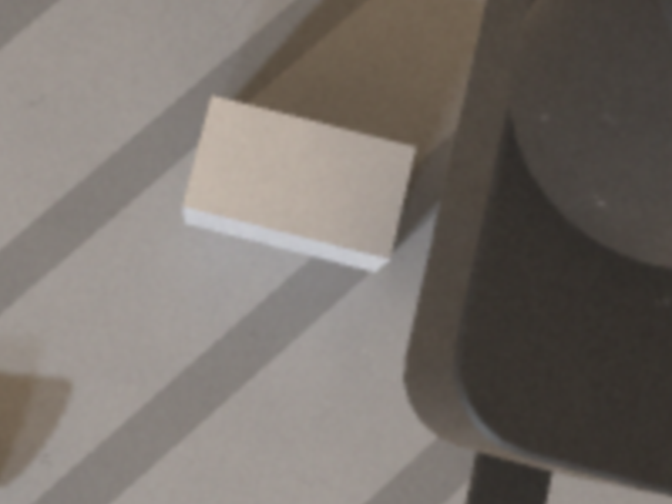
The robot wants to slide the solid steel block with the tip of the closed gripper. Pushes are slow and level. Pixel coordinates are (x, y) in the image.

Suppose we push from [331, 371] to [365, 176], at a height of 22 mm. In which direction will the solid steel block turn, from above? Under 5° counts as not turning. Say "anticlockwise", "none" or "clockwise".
anticlockwise

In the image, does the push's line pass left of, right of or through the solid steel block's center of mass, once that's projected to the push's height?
Right of it

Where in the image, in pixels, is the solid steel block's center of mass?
[295, 186]

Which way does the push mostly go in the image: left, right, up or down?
up
